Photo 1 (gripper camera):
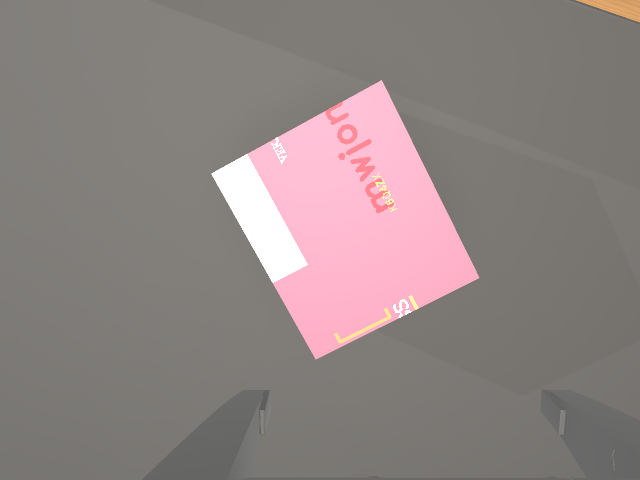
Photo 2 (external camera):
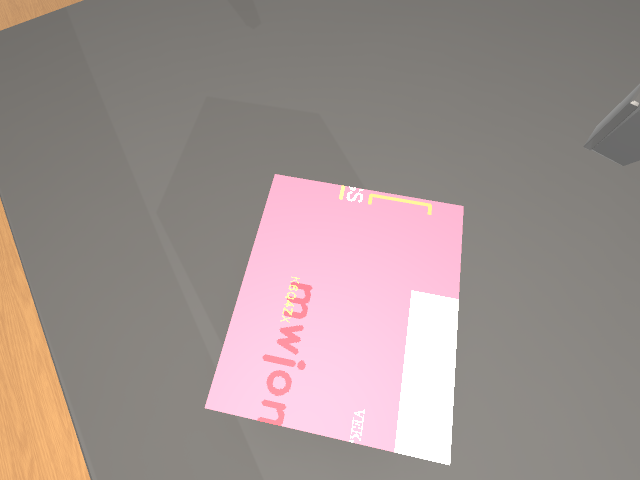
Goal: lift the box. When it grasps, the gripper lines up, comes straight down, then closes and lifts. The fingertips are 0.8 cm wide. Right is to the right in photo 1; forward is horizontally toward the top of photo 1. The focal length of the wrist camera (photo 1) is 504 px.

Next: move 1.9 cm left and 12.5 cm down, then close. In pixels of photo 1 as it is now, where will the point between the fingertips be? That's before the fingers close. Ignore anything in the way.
[340, 296]

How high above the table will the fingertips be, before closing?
3.7 cm

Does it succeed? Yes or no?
No

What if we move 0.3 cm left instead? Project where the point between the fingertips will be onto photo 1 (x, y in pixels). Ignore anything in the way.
[394, 400]

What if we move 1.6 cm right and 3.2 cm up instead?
[480, 457]
